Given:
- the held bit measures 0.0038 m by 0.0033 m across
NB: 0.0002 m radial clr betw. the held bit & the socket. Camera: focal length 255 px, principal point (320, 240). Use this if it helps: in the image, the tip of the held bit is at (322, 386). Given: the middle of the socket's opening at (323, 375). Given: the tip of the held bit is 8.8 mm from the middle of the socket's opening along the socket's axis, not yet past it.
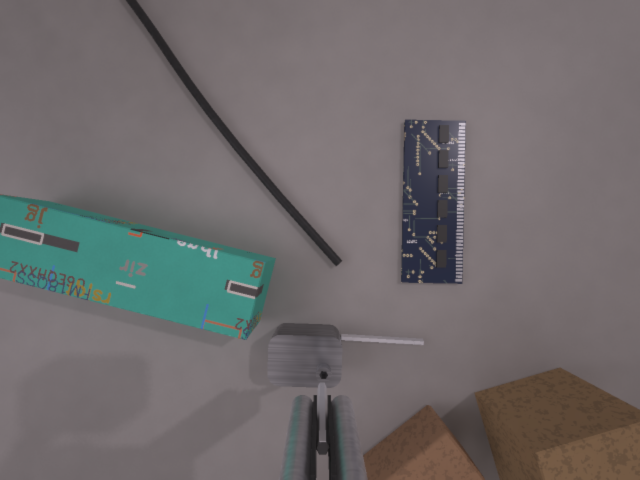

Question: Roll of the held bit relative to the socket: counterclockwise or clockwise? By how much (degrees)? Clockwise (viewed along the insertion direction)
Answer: Unclear from this view: somewhere between 15° clockwise and 15° counterclockwise. I'd look again from closer, or from another side.

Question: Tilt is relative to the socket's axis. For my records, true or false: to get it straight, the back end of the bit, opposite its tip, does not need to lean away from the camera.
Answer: False

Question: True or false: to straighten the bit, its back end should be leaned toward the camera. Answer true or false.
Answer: false
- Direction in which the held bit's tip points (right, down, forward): [0.00, 0.20, 0.98]
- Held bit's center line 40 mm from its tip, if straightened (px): (323, 464)
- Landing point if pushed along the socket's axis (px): (321, 375)
